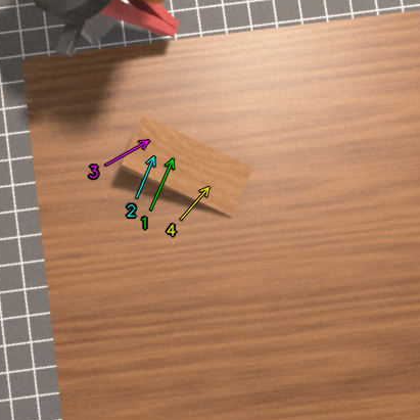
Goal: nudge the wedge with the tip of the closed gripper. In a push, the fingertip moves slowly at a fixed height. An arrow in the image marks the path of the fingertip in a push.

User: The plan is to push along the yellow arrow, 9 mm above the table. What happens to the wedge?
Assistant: It slides, and turns counterclockwise by about 25° (seen from above).
